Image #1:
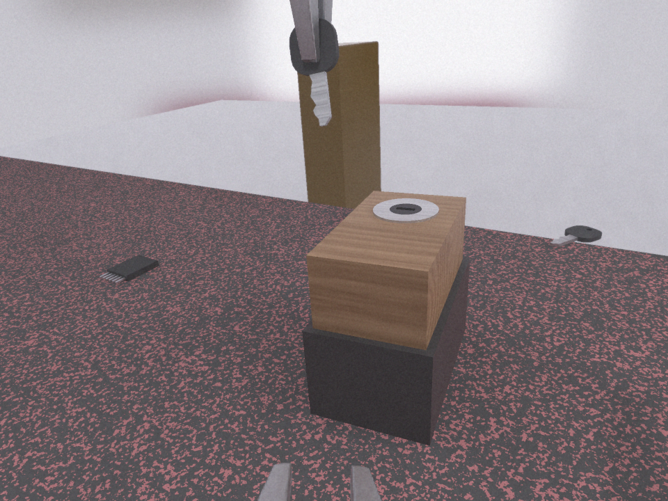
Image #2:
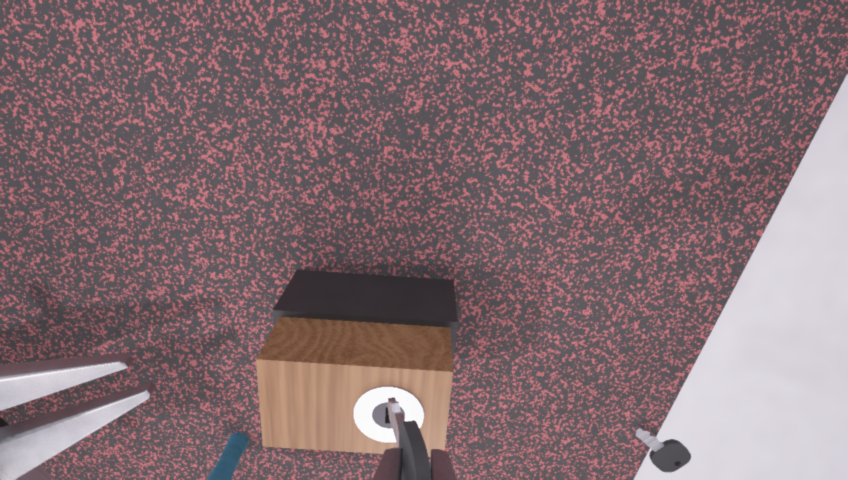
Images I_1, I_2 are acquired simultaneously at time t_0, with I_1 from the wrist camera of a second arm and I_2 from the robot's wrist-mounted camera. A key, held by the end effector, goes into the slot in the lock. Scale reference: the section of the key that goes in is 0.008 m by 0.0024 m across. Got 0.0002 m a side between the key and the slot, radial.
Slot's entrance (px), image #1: (405, 209)
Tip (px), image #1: (323, 125)
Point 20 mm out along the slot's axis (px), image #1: (405, 164)
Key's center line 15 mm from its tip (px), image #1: (319, 90)
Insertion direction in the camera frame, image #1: [0.06, 0.90, 0.42]
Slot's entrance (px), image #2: (388, 415)
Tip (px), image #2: (391, 400)
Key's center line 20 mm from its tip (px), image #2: (403, 440)
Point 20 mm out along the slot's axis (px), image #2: (384, 454)
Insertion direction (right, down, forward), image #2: [0.01, -0.38, 0.93]
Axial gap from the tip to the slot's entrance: 35.0 mm
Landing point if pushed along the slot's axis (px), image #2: (398, 337)
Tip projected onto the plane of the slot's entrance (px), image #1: (328, 200)

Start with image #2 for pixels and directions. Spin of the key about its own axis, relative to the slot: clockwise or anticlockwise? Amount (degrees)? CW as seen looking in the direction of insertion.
Anticlockwise, 1.9°

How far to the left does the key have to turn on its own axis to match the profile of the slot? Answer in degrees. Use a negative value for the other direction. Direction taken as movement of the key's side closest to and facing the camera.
-1.9

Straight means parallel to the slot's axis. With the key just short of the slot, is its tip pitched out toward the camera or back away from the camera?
Back away from the camera

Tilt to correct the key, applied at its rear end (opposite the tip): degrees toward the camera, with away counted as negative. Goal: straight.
-10.8°

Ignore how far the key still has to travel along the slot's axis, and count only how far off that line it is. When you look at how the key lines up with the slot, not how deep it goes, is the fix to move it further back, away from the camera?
Yes

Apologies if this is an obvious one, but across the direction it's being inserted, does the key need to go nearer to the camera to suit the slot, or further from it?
further

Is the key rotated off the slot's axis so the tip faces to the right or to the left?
Left

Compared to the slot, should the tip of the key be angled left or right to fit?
Right.

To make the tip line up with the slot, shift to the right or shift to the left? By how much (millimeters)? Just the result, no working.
Left, 0.4 mm

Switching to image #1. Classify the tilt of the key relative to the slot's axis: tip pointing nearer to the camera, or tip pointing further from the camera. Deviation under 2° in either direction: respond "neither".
Nearer

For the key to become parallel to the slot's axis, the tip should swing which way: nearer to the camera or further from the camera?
Further
